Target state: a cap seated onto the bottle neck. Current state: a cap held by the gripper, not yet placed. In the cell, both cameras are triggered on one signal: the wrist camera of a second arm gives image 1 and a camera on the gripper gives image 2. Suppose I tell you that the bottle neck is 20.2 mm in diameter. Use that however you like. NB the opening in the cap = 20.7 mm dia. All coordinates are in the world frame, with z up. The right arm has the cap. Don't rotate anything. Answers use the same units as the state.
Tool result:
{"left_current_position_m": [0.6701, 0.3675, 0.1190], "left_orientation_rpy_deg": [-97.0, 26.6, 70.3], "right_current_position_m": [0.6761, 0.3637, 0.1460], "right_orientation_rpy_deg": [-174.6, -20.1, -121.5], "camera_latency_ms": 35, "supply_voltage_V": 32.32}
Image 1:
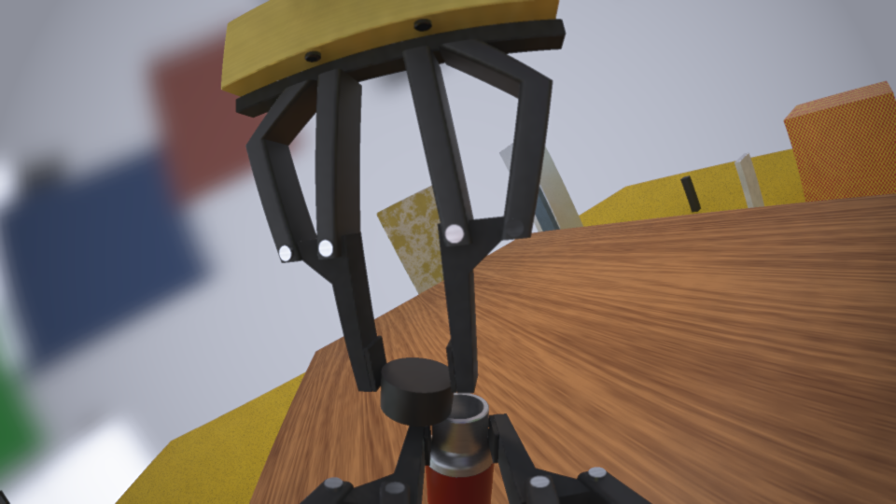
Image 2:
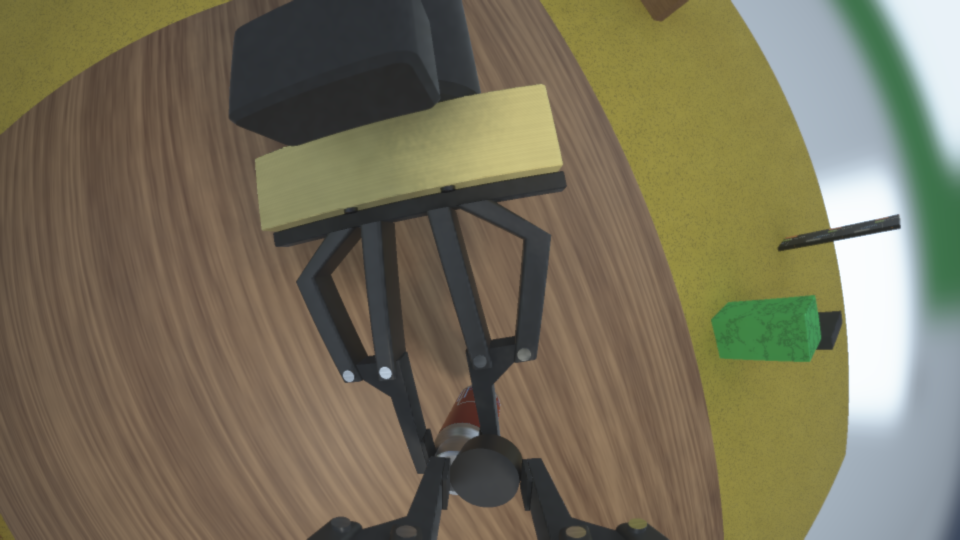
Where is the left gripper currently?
[0.6701, 0.3675, 0.1190]
